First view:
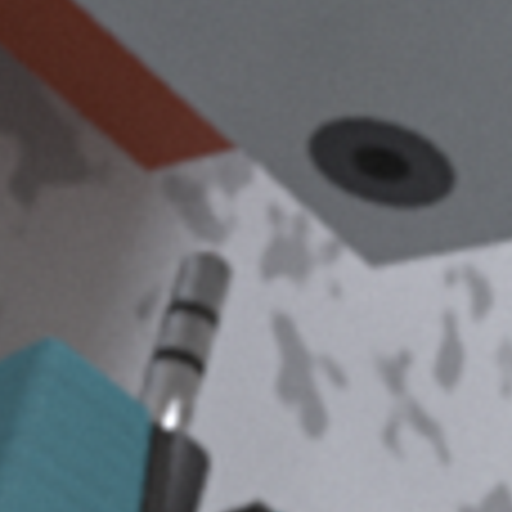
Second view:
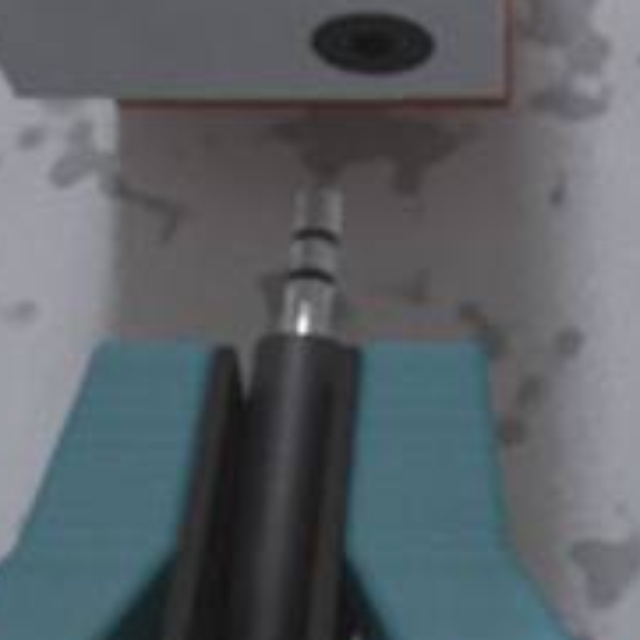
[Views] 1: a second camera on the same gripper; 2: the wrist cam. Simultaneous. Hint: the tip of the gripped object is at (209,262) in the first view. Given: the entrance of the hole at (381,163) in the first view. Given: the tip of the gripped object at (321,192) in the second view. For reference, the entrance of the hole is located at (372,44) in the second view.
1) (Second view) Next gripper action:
Tilt the gripped object's tail end 5 degrees further from the camera, pivoting on its tip. Shift the gripped object 3.3 mm to the right and 8.7 mm nearer to the camera. Then guide it straight in.
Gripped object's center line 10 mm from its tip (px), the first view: (168,394)
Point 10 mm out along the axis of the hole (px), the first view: (341,291)
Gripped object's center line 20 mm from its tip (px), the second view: (293,430)
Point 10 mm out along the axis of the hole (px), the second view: (365,157)
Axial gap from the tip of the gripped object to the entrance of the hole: 9.1 mm
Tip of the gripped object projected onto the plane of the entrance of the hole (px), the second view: (328,93)
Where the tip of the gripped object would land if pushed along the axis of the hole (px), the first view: (250,148)
